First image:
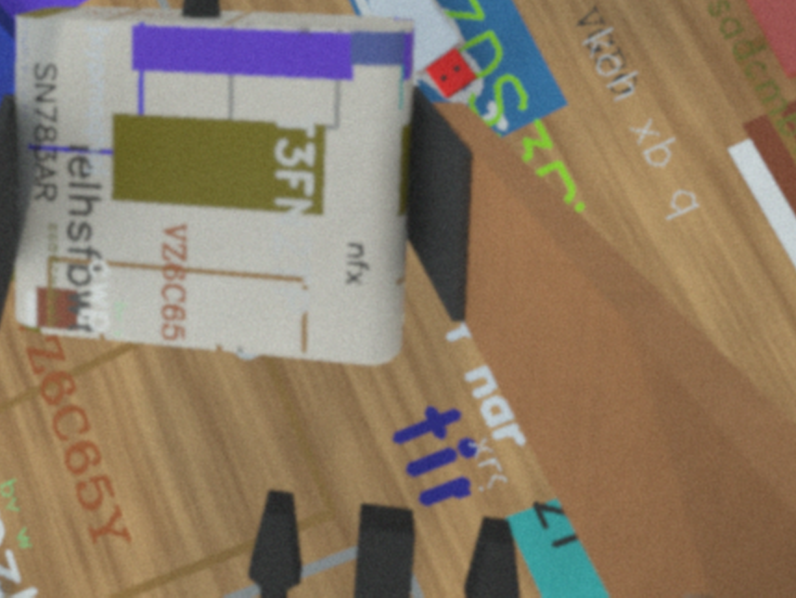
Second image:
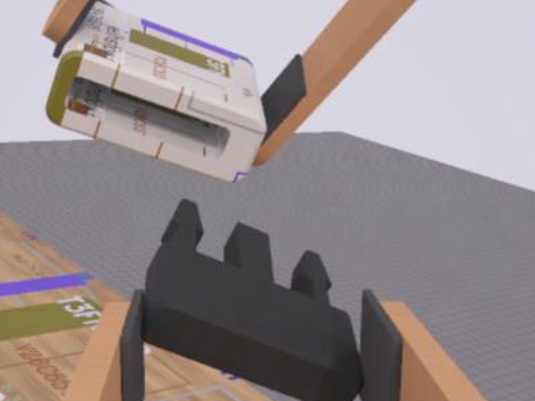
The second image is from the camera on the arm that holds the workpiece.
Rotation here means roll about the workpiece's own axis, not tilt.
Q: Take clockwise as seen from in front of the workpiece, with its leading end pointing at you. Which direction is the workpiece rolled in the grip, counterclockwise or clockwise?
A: Counterclockwise
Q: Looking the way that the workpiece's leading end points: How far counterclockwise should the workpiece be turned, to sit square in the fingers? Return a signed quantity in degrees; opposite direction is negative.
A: +25
